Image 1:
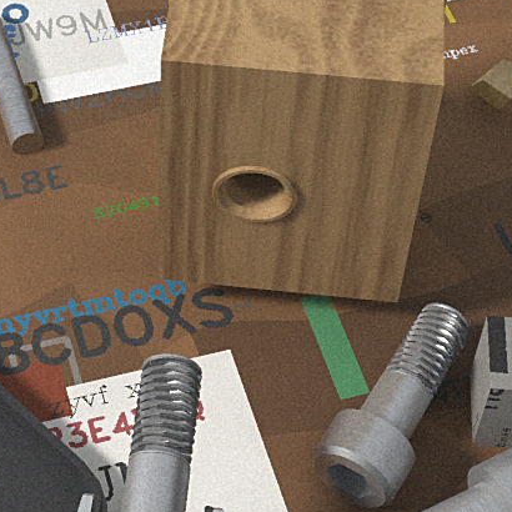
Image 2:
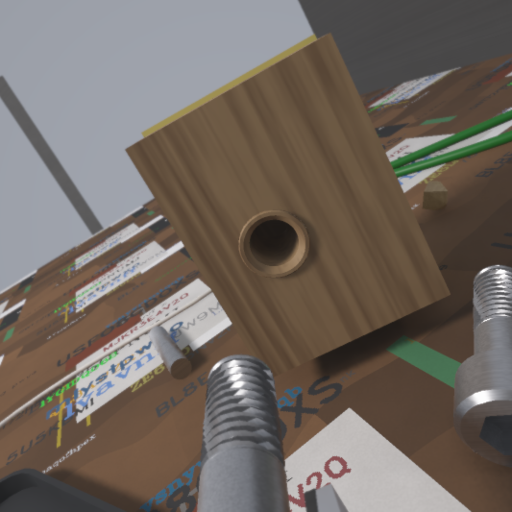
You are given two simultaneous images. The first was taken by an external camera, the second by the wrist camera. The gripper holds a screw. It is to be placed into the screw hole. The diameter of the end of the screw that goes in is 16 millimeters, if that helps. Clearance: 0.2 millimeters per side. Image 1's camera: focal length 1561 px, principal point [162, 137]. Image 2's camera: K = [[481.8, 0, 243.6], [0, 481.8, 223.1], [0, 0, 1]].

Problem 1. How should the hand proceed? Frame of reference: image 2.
Swing the screw's tail end 3° toward the viewer, pivoting on its tip. Move the screw 12 mm to the right and 14 mm toward the viewer. Then guide it straight in.
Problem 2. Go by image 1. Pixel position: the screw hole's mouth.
[254, 196]
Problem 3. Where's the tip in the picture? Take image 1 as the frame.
[172, 367]
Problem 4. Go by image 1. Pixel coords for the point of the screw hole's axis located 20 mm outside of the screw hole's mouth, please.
[248, 255]
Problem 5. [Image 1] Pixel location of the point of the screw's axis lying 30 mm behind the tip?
[158, 475]
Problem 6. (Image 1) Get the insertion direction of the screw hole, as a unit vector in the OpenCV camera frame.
[0.11, -0.76, 0.64]
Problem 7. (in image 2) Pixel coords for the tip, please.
[240, 381]
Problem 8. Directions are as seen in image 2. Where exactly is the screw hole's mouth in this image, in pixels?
[274, 245]
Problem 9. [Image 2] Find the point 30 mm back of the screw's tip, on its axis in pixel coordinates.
[243, 491]
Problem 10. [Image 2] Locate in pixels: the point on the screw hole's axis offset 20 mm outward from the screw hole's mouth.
[278, 268]
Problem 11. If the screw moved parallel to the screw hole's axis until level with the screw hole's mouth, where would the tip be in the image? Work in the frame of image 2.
[241, 287]
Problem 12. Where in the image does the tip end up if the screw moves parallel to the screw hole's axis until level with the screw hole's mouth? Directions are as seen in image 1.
[193, 208]
